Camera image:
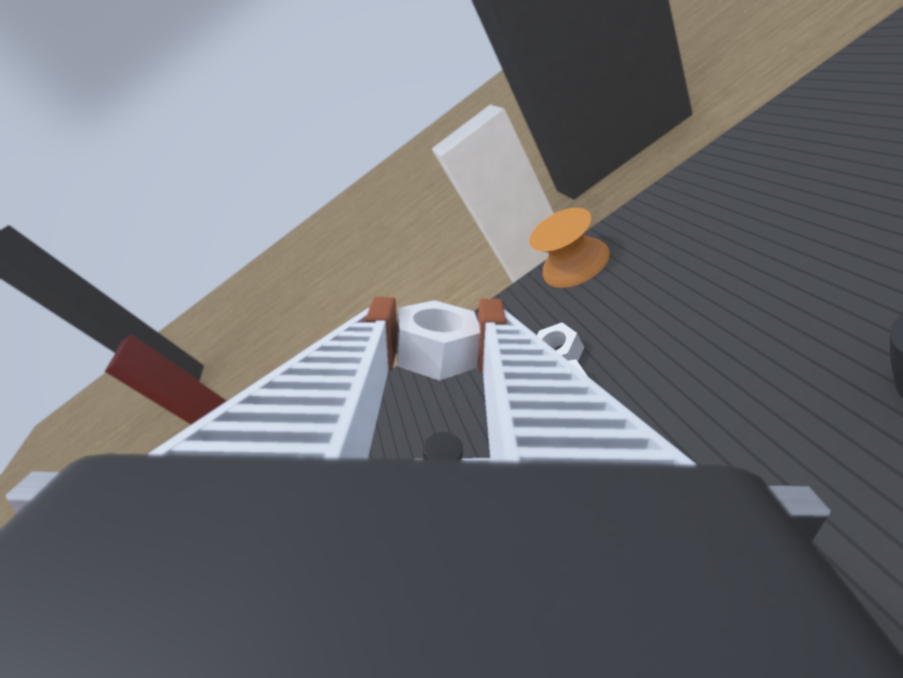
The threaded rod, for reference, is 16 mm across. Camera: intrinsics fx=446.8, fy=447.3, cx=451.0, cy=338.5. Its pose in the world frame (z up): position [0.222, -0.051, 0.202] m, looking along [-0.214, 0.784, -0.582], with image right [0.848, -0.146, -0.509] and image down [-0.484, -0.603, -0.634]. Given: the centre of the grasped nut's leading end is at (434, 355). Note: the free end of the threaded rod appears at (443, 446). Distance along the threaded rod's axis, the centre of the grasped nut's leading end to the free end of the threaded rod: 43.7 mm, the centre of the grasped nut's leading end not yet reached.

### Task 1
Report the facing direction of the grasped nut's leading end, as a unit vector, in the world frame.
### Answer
[-0.62, -0.13, -0.77]
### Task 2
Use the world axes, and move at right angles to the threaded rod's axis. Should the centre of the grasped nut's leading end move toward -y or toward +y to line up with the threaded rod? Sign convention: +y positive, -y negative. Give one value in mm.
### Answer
-5
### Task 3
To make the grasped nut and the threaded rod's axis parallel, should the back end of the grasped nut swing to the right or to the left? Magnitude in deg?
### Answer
2.0° left
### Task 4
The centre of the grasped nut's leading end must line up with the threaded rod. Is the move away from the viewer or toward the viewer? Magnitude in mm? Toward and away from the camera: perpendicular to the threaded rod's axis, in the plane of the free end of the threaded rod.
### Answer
4 mm toward
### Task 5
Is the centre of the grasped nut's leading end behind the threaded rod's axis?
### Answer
Yes
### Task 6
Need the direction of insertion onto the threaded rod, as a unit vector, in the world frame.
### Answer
[-0.57, 0.05, -0.82]
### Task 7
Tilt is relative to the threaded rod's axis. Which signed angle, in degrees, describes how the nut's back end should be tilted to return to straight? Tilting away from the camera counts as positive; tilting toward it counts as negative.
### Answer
-11.3°
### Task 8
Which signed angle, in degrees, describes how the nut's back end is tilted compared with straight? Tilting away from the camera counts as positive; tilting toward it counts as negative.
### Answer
+11.3°
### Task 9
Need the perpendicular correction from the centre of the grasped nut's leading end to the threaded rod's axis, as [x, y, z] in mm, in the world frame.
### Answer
[3.9, -5.3, -3.0]
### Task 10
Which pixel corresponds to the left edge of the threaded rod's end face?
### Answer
(425, 445)
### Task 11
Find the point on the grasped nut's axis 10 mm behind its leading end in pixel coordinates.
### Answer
(437, 329)
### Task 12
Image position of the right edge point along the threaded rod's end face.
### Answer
(462, 448)
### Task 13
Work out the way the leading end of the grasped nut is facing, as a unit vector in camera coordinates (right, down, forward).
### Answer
[-0.11, 0.87, 0.48]
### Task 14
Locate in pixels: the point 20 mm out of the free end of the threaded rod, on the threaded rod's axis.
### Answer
(446, 413)
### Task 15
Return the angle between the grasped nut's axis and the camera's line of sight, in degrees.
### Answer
59.0
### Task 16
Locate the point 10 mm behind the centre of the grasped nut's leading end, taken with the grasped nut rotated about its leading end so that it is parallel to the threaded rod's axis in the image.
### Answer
(436, 332)
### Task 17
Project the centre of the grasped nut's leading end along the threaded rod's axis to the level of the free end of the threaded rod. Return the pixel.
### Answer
(429, 436)
